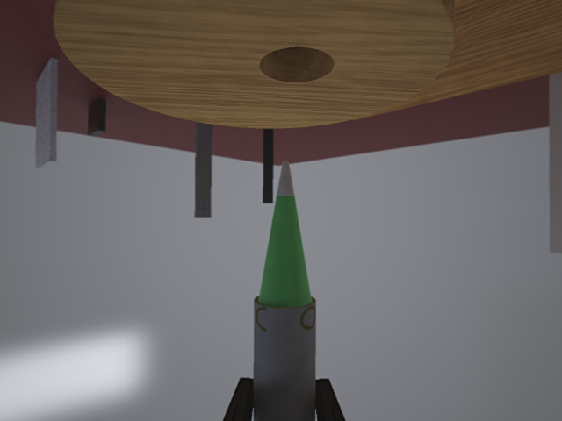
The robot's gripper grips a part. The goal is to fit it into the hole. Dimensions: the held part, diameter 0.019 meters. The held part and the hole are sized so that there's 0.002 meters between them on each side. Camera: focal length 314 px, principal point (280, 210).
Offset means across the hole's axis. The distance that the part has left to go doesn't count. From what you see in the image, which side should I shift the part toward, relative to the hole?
The right
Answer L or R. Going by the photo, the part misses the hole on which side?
L
